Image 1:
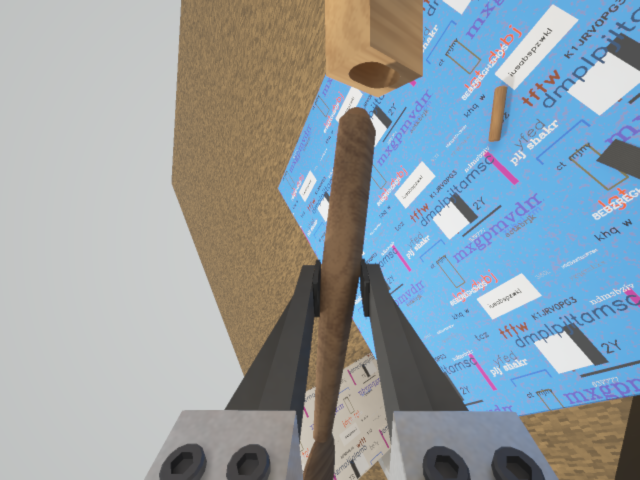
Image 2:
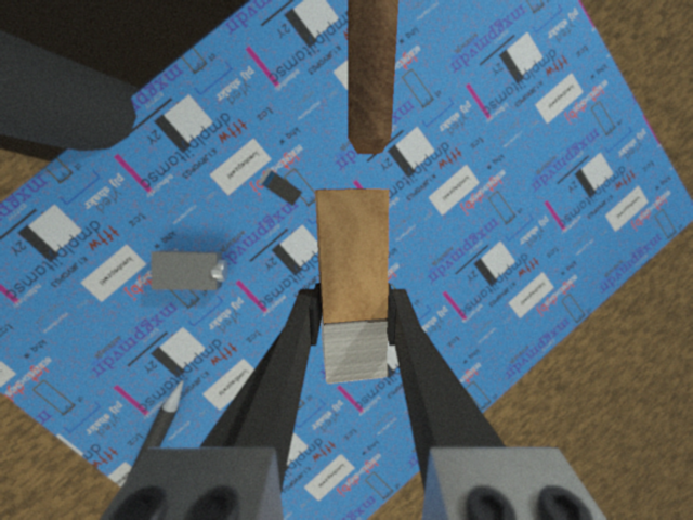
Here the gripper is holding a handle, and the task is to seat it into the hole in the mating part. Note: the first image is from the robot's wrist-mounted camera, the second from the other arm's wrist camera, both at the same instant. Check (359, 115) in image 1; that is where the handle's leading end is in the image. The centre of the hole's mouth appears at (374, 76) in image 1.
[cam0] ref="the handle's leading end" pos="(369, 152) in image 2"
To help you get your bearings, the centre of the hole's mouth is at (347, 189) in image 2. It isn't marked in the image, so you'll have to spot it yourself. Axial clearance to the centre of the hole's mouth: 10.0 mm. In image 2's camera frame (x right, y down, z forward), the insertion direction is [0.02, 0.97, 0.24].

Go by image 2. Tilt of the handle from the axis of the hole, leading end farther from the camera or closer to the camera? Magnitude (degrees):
farther, 10°
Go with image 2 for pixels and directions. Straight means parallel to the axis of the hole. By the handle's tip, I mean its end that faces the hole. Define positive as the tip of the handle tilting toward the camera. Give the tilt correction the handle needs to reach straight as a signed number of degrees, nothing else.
10
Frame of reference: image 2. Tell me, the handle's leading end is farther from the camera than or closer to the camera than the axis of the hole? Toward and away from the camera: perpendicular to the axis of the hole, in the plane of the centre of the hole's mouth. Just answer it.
farther
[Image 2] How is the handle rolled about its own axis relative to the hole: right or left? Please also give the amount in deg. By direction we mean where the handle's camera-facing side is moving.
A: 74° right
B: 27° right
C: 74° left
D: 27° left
D
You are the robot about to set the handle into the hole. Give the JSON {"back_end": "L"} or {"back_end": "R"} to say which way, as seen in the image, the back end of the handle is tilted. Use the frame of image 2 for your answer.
{"back_end": "R"}
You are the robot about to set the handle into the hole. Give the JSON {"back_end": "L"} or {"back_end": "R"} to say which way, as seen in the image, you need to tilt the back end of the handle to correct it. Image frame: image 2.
{"back_end": "L"}
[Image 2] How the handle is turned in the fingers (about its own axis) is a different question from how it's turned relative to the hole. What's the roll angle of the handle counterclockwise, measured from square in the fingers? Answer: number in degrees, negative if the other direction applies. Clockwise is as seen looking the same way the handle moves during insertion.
20
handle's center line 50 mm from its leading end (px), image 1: (342, 264)
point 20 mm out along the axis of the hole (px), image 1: (375, 140)
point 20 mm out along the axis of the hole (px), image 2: (346, 114)
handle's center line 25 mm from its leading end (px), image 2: (372, 48)
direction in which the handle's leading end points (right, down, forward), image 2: [-0.01, 0.91, 0.41]
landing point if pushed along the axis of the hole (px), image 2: (369, 188)
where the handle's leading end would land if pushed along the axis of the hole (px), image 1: (358, 84)
